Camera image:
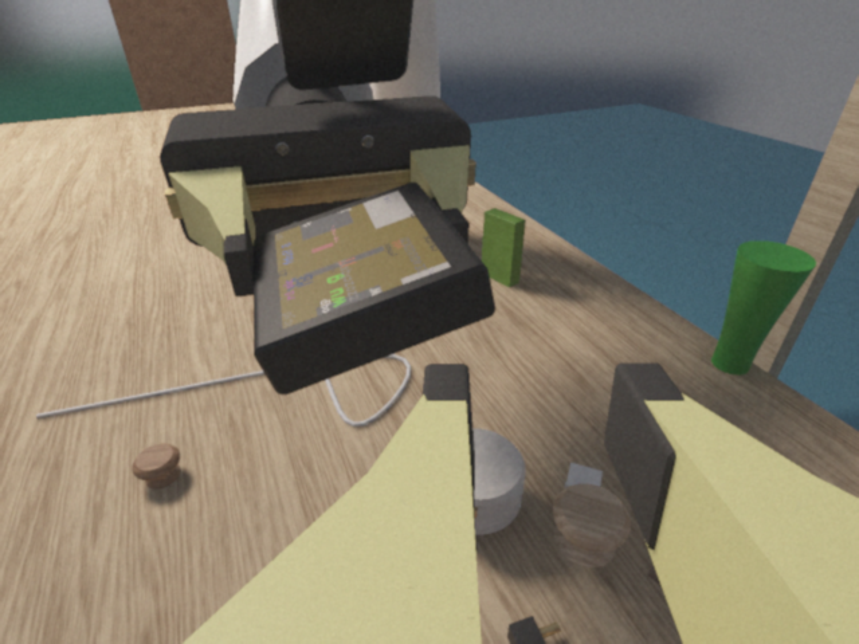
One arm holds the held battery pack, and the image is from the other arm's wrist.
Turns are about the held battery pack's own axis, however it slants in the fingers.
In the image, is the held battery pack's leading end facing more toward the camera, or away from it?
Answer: toward
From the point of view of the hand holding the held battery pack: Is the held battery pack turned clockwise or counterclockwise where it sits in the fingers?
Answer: clockwise
